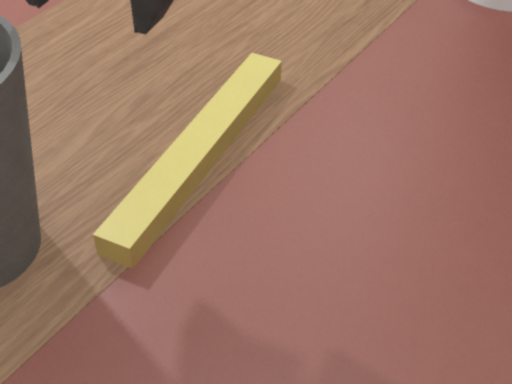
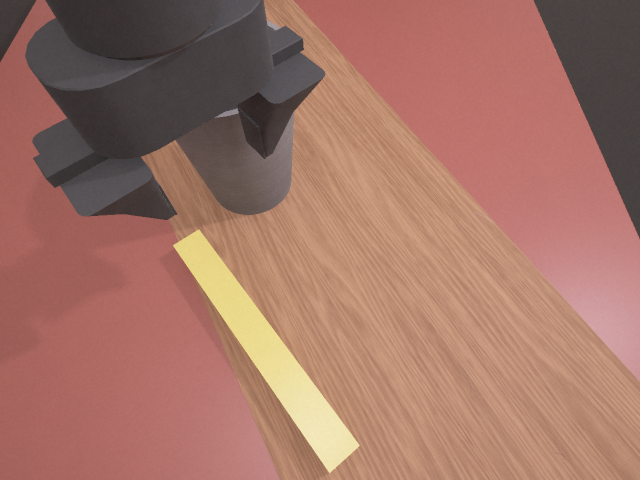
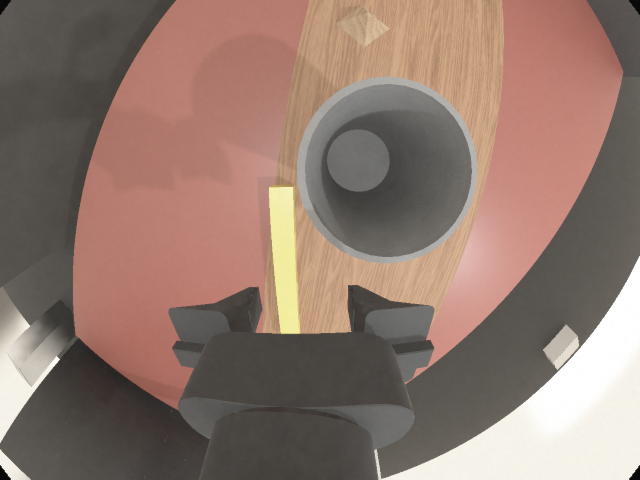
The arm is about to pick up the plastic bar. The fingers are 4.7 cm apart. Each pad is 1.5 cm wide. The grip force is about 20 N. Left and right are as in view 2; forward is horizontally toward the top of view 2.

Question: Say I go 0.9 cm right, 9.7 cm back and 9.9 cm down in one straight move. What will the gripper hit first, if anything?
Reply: The plastic bar
